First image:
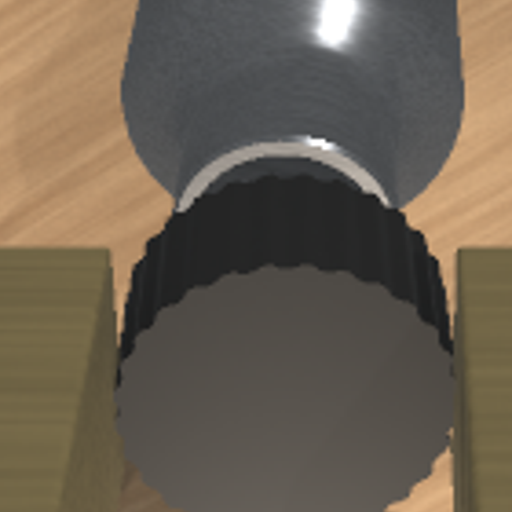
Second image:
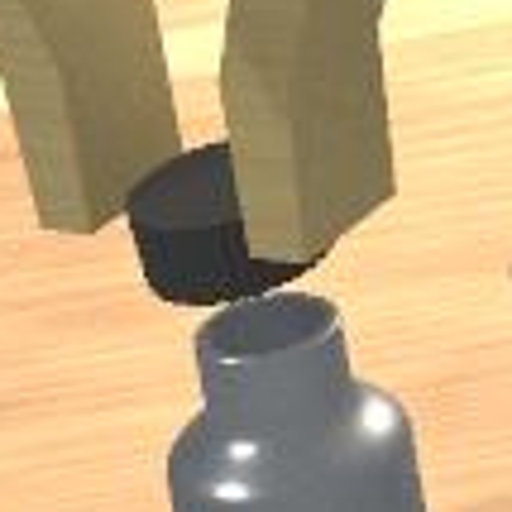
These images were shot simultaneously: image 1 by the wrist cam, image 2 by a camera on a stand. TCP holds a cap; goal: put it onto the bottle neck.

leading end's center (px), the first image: (286, 308)
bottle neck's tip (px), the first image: (284, 229)
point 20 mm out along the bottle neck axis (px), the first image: (274, 393)
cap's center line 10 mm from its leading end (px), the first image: (287, 389)
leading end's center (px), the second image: (242, 255)
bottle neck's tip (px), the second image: (266, 325)
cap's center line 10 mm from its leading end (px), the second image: (224, 193)
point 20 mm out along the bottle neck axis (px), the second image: (242, 198)
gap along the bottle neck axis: 12 mm
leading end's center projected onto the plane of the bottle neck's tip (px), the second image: (256, 329)
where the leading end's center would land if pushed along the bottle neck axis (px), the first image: (291, 217)
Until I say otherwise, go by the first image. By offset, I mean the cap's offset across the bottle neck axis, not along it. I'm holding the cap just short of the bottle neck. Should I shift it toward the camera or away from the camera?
I should shift it away from the camera.
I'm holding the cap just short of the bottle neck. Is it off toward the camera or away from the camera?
It's off toward the camera.
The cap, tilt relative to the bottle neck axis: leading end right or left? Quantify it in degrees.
left, 3°
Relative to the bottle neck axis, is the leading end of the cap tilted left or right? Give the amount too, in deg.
left, 3°
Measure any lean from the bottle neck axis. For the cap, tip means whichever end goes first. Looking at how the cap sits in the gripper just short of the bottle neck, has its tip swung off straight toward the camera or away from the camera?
Its tip has swung 4° away from the camera.
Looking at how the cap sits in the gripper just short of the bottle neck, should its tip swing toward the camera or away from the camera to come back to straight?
Its tip should swing 4° toward the camera.
